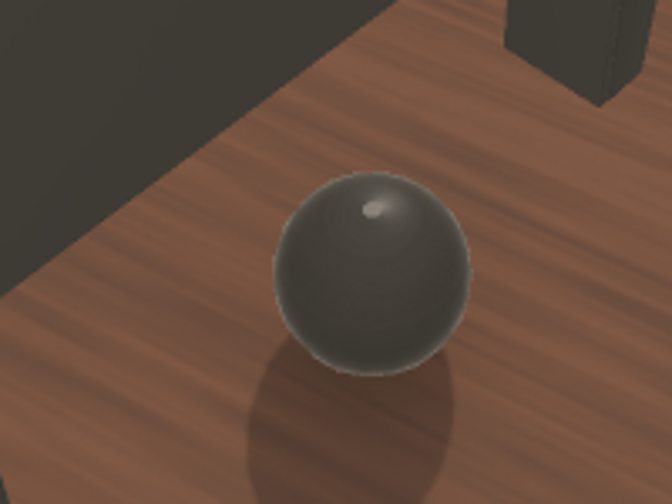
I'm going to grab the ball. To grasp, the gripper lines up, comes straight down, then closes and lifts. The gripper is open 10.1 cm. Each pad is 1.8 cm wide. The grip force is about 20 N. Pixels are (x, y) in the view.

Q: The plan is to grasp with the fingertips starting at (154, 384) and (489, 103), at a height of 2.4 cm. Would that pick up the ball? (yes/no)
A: yes
